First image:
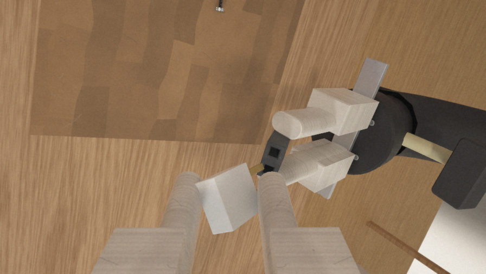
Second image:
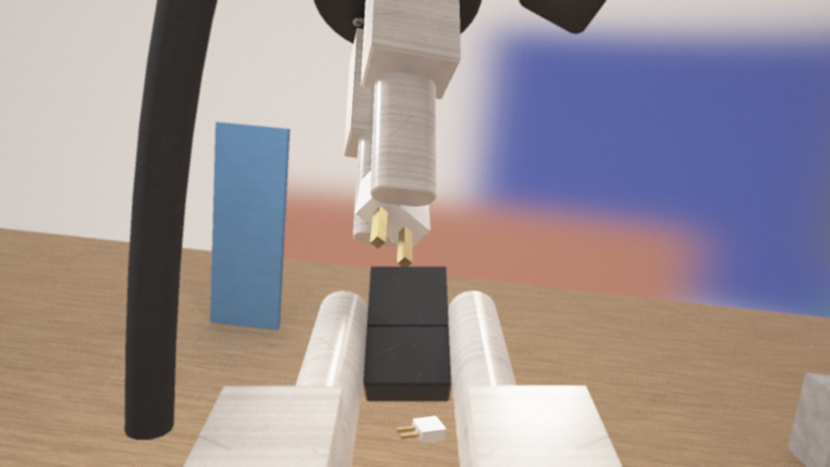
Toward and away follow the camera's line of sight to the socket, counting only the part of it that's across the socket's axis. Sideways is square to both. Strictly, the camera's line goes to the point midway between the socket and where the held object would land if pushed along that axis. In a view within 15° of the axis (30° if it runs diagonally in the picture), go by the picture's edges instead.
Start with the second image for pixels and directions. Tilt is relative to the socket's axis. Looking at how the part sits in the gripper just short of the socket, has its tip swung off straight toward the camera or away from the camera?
Its tip has swung 18.7° toward the camera.
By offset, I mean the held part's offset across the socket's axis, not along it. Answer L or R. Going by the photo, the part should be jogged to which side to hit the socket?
R
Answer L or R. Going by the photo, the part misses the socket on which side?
L
